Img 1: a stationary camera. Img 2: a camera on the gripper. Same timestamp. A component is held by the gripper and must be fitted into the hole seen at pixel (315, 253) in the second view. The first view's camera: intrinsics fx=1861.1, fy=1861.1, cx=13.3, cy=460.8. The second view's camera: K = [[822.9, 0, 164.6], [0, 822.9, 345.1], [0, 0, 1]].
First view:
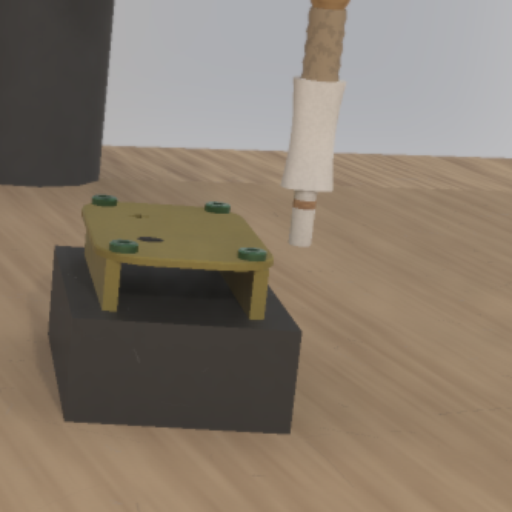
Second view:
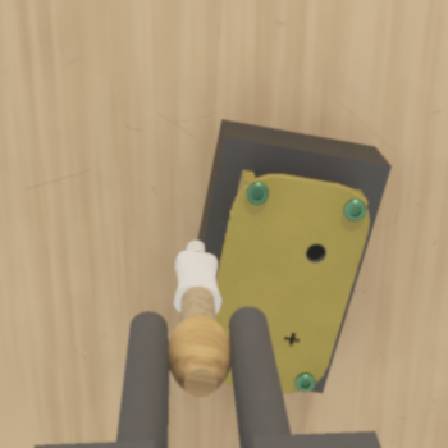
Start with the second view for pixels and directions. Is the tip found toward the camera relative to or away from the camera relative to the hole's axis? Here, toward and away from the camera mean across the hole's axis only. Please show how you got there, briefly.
The second view: tip at (195, 248), hole at (315, 253)
The first view: tip at (299, 244), hole at (150, 239)
Let g be the gap along the axis, d the offset away from the second view's camera, and s the offset to the right in the second view
s ≈ -31.1 mm
In the second view it looks -13.5 mm out along the axis: 0.4 g + 0.9 d + 0.16 s = -13.5
In the first view it looks 1.6 mm out along the axis: 0.98 g + 0.16 d - 0.1 s = 1.6
Solving: g = 0.0 mm, d = -9.5 mm
=> toward
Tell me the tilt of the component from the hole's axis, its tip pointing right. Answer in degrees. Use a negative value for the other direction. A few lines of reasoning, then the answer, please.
Tip at (195, 248)
50 mm back along its center line: (198, 331)
If it were straight, that would be at (199, 332)
The difference has a component of 0.9 px left
At about 4.61 px/mm, that's 0.9 / 4.61 = 0.2 mm
Its tail end leans asin(0.2 / 50) = 0° that way
=> 0
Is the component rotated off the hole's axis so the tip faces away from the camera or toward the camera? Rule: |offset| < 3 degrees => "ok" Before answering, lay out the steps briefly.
Tip at (195, 248)
50 mm back along its center line: (198, 331)
If it were straight, that would be at (199, 332)
The difference has a component of 1.1 px toward the camera
At about 4.14 px/mm, that's 1.1 / 4.14 = 0.3 mm
Its tail end leans asin(0.3 / 50) = 0° that way
=> ok
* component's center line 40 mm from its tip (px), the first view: (322, 53)
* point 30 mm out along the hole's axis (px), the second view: (334, 299)
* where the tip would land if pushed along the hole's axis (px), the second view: (195, 248)
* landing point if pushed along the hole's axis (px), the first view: (299, 245)
